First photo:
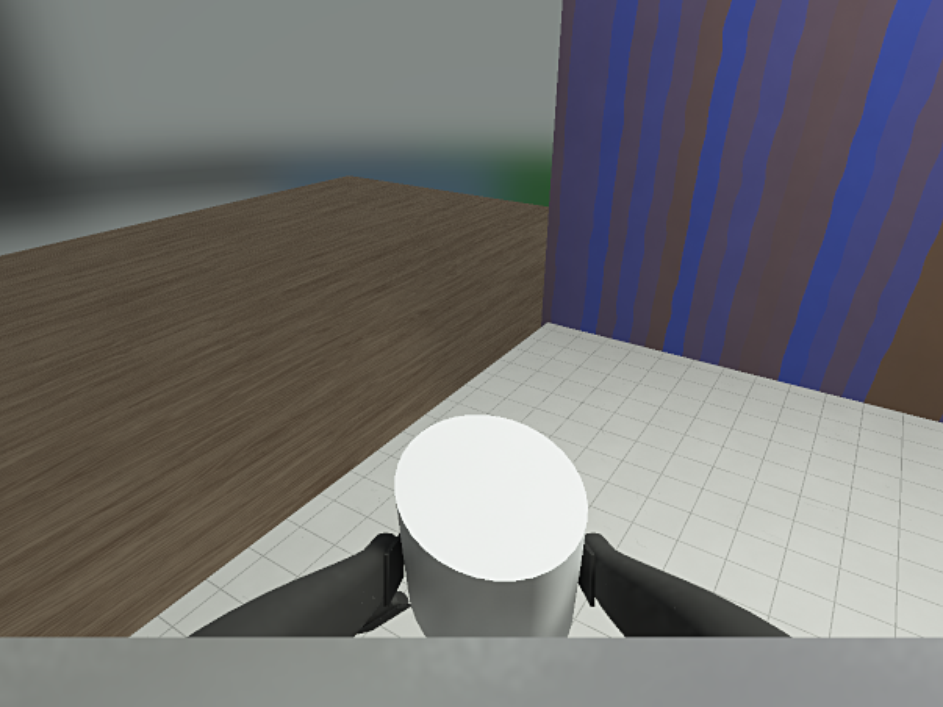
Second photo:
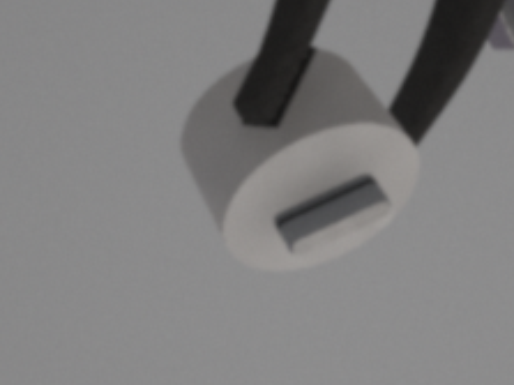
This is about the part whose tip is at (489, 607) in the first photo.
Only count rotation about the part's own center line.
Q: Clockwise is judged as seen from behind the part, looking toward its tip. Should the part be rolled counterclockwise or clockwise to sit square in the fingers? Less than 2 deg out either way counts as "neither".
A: Clockwise
